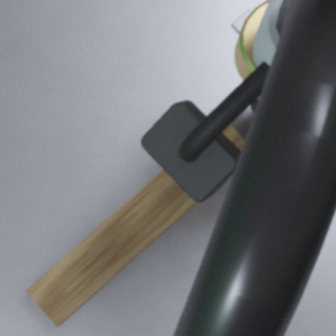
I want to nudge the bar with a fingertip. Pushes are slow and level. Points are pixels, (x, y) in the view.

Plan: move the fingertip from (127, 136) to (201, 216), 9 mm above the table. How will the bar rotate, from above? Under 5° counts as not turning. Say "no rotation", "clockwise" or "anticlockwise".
clockwise
